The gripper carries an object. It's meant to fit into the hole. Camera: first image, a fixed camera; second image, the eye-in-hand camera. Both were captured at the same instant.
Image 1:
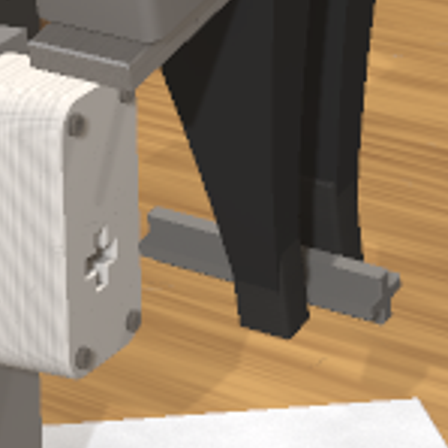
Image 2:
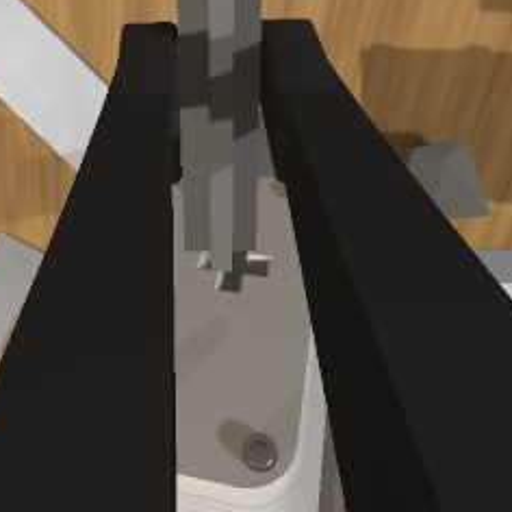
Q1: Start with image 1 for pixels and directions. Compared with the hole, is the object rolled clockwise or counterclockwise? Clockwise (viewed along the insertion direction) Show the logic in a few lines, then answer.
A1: Across its tip, its midline runs from [150, 211] to [156, 253]
Matched to the hole, that would run from [154, 208] to [152, 257]
So it's rolled about 16° counterclockwise
=> Counterclockwise
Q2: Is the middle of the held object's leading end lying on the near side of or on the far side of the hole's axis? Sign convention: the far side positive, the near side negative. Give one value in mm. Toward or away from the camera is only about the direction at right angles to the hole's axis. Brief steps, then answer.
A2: Image 1: tip at [153, 232], hole at [101, 259]
Image 2: tip at [219, 245], hole at [234, 262]
Let g be the gap along the axis, d the offset away from image 1's camera, and s the offset downward in image 1
s ≈ -7.1 mm
In image 1 it looks 9.1 mm out along the axis: 0.89 g + 0.45 d = 9.1
In image 2 it looks -2.0 mm across the axis (right is positive): -0.75 d + 0.66 s = -2.0
Solving: g = 12.0 mm, d = -3.6 mm
=> -3.6
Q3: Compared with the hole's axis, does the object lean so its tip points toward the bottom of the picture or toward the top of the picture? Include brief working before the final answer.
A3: Tip at [153, 232]
50 mm back along its center line: [378, 295]
If it were straight, that would be at [391, 272]
The difference has a component of 24.8 px toward the bottom of the picture
At about 5.21 px/mm, that's 24.8 / 5.21 = 4.8 mm
Its back end leans asin(4.8 / 50) = 6° that way, so its tip points toward the top of the picture
=> Up
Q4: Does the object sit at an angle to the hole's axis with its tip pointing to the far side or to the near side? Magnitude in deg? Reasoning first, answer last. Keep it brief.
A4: If it were straight, the object would be seen about 64° from end-on
It's seen about 60° from end-on
Its back end leans 64 - 60 = 4° to the near side, so its tip points to the far side
=> 4° to the far side
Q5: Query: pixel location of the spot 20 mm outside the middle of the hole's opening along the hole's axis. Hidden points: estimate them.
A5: [191, 274]
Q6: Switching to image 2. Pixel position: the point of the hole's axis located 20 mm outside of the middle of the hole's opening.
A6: [221, 175]
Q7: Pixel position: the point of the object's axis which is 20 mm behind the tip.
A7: [219, 144]
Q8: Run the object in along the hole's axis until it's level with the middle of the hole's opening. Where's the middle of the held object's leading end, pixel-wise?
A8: [227, 298]
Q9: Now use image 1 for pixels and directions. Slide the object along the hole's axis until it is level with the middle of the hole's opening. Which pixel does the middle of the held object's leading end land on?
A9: [99, 223]
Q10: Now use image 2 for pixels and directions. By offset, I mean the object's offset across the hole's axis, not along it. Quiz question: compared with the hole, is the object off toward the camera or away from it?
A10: Toward it
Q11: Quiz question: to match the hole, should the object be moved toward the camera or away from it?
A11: Away from it
